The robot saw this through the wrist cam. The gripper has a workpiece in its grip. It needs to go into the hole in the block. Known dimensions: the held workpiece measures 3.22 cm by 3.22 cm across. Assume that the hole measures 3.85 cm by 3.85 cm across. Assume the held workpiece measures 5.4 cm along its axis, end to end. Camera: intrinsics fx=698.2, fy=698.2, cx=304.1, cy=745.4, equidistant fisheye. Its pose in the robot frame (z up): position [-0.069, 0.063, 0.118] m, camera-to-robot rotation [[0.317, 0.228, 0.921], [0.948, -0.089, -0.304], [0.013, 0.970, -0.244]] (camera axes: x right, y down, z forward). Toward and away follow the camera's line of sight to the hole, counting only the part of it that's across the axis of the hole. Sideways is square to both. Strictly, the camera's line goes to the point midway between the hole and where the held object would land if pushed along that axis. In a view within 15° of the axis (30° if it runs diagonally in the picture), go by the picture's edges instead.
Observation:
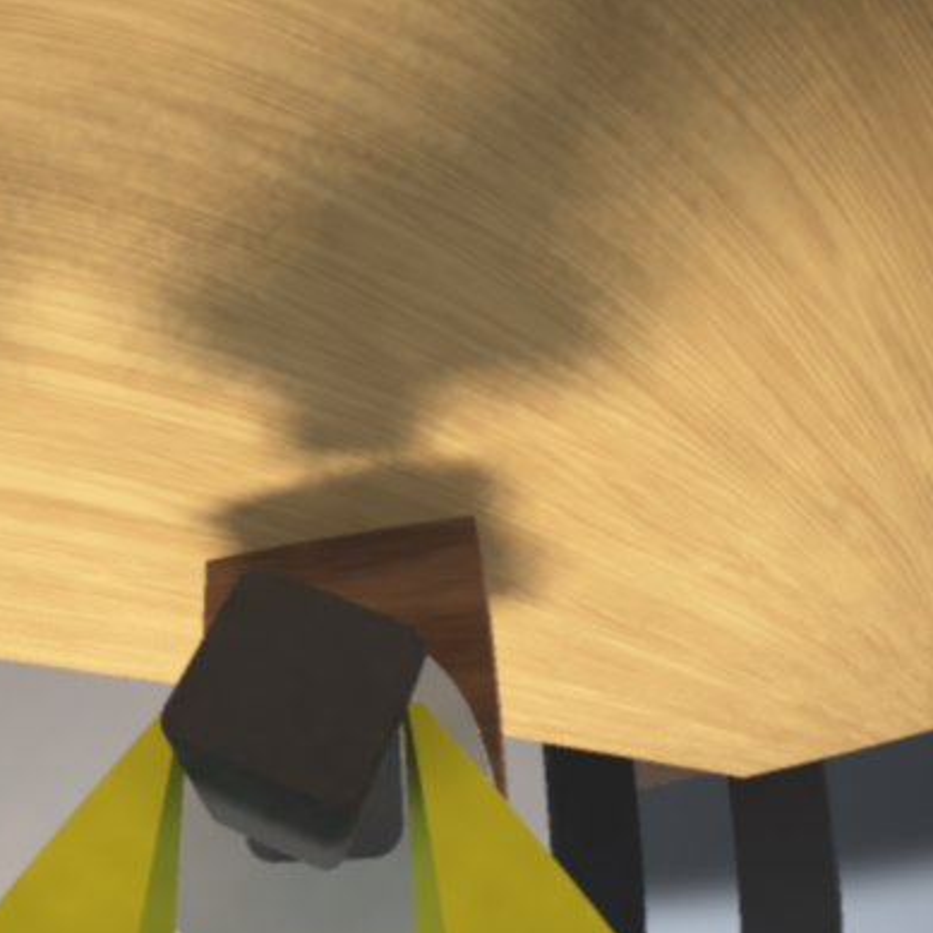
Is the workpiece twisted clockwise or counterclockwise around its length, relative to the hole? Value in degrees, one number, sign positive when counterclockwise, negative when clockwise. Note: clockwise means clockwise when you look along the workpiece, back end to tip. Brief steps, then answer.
Across its tip, its midline runs from (237, 753) to (362, 808)
Matched to the hole, that would run from (230, 780) to (368, 780)
So it's rolled about 25° clockwise
=> -25
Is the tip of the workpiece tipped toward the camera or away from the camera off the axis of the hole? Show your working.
Tip at (299, 781)
50 mm back along its center line: (296, 690)
If it were straight, that would be at (193, 722)
The difference has a component of 63.6 px toward the camera
At about 5.74 px/mm, that's 63.6 / 5.74 = 11.1 mm
Its back end leans asin(11.1 / 50) = 13° that way, so its tip points away from the camera
=> Away
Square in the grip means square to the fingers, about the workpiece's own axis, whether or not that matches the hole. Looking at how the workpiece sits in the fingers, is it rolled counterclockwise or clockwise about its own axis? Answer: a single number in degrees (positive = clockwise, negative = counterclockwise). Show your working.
Across its tip, its midline runs from (237, 753) to (362, 808)
Square in the fingers, that would run from (230, 780) to (368, 780)
So it's rolled about 25° clockwise
=> 25
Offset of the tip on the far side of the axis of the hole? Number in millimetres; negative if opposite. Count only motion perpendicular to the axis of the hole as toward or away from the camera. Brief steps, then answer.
Tip at (299, 781), hole at (320, 778)
Gap along the axis ≈ 10.9 mm
Pushed straight in, it lands at (314, 789)
Its miss has a component of 0.3 px away from the camera
Scale that way ≈ 4.01 px/mm
Offset = 0.3 / 4.01 = 0.1 mm
=> 0.1
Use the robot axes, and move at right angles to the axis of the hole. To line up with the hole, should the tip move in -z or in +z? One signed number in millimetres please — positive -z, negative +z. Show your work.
Move down in the image ≈ -2.9 mm, along [0.00, -0.55, 0.84]
Move away from the camera ≈ -0.1 mm, along [0.00, -0.84, -0.55]
z: -2.9 × 0.84 + -0.1 × -0.55 = -2.4 mm
=> 2.4
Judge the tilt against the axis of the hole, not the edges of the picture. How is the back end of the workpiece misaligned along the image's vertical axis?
Tilted up
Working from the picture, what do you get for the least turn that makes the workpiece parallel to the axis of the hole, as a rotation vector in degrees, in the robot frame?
[0, 5, 19]
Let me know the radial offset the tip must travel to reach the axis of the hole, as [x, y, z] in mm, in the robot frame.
[0.0, 1.7, -2.4]
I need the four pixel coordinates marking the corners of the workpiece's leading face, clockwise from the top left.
(266, 696), (389, 748), (334, 871), (206, 813)
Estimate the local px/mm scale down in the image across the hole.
4.3
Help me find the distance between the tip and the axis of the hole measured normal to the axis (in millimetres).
2.9
